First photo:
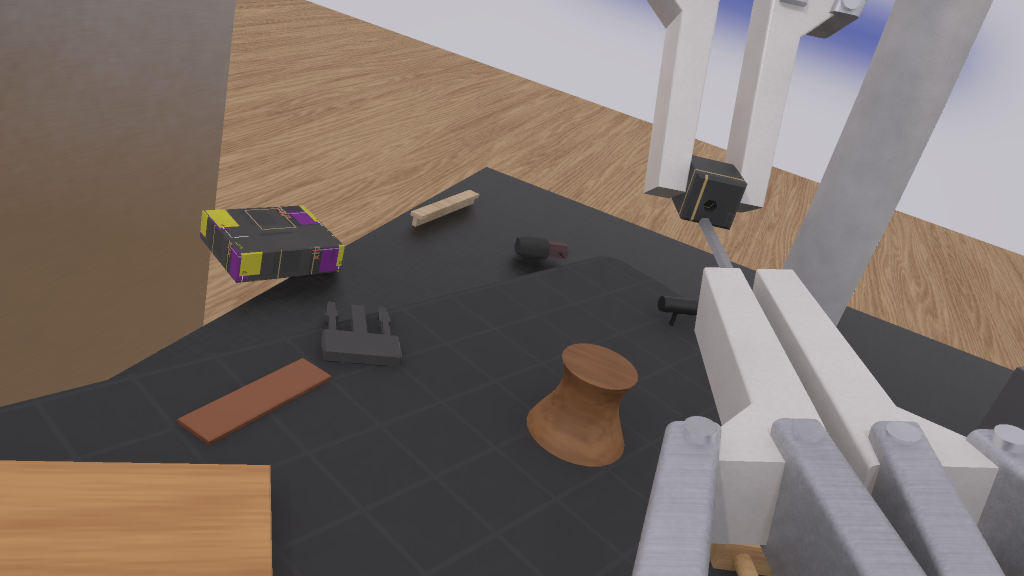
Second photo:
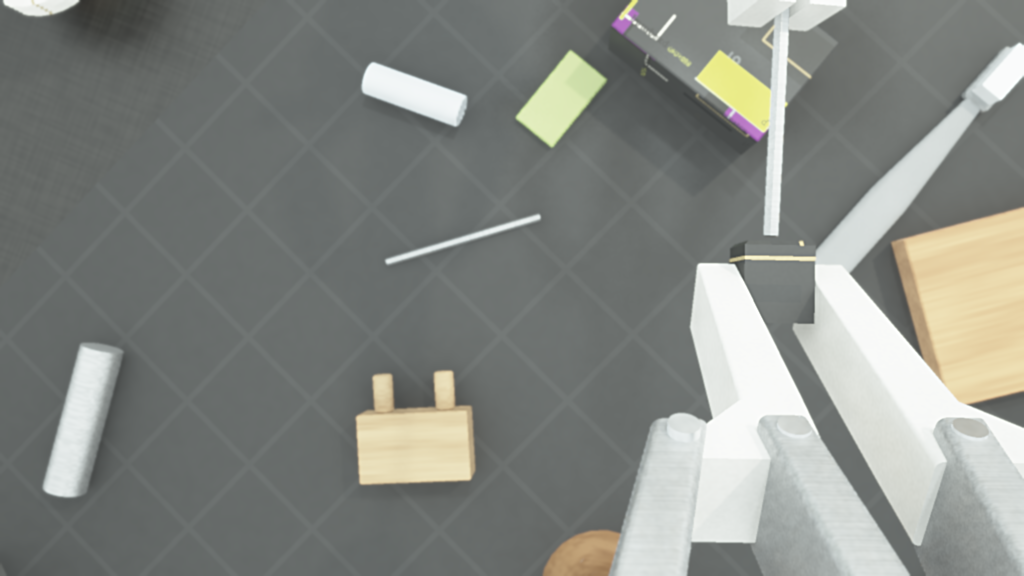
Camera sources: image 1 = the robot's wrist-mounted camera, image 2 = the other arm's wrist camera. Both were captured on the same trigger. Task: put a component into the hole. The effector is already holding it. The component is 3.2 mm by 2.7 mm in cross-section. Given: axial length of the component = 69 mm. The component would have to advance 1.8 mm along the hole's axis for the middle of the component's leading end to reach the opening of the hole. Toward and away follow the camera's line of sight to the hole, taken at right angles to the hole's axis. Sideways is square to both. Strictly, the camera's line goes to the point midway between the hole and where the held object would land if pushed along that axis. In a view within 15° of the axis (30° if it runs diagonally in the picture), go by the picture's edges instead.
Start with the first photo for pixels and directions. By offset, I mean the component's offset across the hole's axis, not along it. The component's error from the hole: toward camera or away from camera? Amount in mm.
Away from camera, 2.6 mm.
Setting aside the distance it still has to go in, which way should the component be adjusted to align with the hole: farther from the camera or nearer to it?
Nearer
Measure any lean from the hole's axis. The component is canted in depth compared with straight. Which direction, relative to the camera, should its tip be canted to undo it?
Toward the camera
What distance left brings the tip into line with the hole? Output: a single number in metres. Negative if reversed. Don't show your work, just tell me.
-0.0032
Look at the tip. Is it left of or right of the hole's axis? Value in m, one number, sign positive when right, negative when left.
-0.0032
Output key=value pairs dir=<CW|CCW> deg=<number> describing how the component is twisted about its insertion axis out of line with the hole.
dir=CCW deg=12
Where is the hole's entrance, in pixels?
x=710, y=206
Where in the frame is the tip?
x=704, y=222
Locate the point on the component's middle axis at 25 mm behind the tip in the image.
x=723, y=262
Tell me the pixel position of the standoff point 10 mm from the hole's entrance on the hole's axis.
x=718, y=221
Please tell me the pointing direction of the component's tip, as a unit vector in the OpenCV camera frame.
[0.03, -0.44, 0.90]
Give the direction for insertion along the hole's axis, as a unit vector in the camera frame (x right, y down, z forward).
[0.01, -0.46, 0.89]
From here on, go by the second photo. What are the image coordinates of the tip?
x=770, y=236
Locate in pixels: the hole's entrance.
x=773, y=243
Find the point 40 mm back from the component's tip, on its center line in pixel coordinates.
x=780, y=43
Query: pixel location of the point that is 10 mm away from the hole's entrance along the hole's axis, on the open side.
x=774, y=194
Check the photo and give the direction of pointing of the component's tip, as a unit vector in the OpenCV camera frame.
[-0.05, 1.00, 0.01]
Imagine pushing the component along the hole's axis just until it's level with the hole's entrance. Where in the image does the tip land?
x=770, y=244
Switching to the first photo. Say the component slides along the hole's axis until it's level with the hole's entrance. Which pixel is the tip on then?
x=703, y=219
